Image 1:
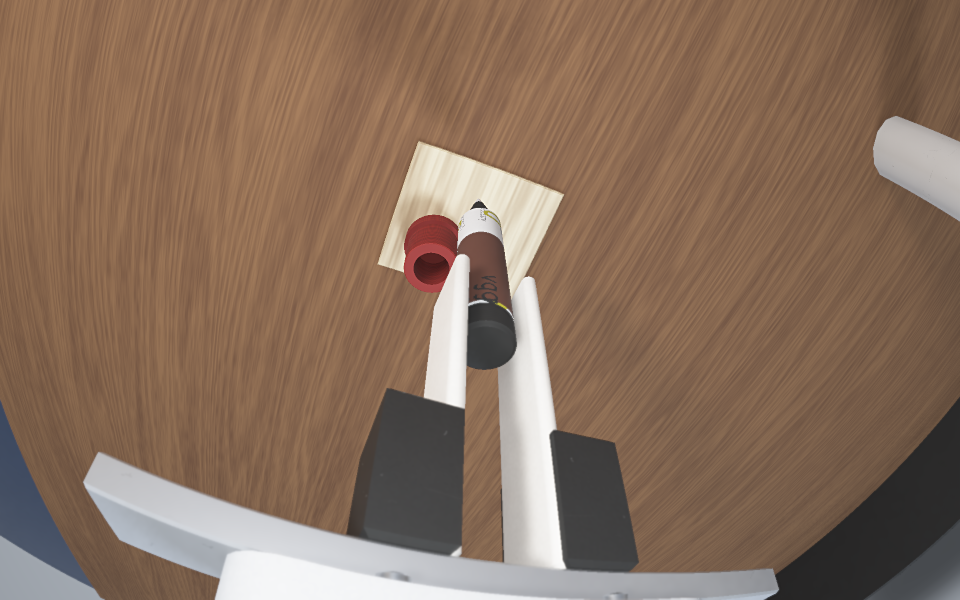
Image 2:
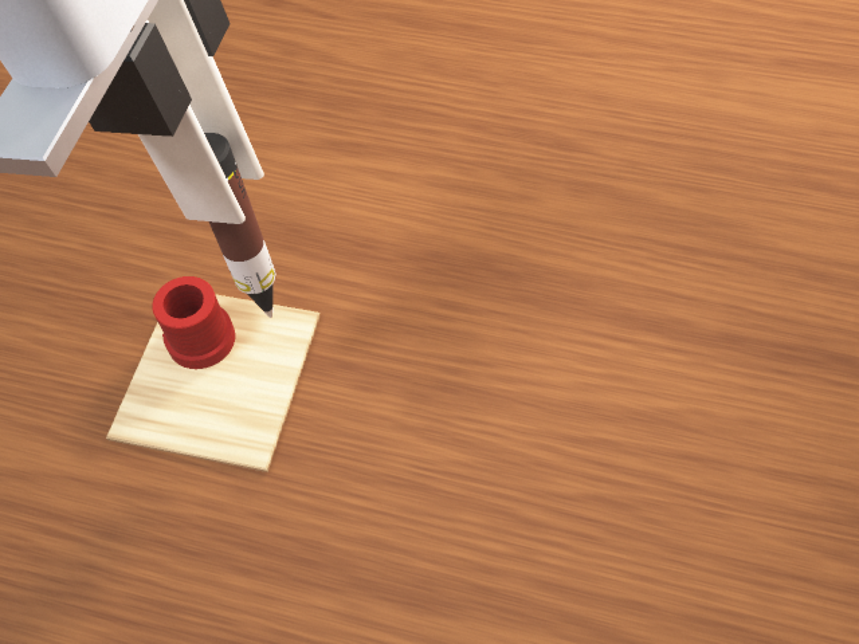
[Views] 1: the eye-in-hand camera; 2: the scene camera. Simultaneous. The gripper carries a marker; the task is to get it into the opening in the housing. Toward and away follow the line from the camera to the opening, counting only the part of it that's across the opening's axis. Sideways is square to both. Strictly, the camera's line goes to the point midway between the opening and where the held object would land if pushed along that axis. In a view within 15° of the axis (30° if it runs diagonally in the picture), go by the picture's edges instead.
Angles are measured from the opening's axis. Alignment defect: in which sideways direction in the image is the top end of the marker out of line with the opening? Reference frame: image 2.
Left
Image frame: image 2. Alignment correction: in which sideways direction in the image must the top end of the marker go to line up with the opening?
Right
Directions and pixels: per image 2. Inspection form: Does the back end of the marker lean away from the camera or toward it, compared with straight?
The back end leans 2° away from the camera.
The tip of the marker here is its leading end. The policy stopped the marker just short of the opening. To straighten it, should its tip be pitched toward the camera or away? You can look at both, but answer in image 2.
Its tip should be pitched away from the camera.
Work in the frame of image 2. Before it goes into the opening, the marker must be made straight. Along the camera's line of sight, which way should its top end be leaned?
Toward the camera
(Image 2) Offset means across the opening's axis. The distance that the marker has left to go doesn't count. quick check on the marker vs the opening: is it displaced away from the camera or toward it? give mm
toward the camera, 29.8 mm
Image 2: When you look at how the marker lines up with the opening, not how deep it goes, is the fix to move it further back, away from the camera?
Yes
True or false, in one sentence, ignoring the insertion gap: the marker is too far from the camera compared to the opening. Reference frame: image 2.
False, it is not too far from the camera.
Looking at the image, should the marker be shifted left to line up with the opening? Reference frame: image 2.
Yes
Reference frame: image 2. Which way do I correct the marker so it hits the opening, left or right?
left
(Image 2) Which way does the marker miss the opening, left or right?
right
